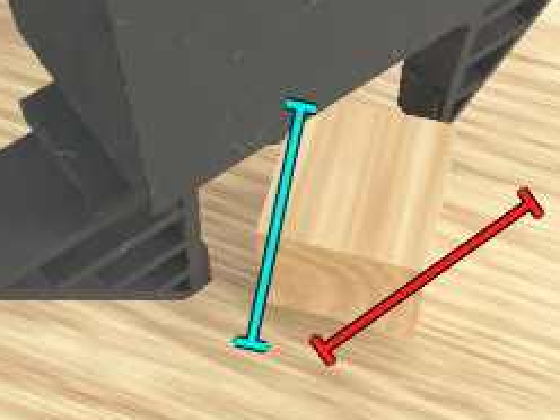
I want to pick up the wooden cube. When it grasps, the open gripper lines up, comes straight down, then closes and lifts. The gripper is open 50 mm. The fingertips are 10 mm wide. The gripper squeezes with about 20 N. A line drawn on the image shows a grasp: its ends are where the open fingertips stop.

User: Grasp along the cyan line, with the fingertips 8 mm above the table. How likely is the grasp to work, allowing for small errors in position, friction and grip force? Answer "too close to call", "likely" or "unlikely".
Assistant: likely
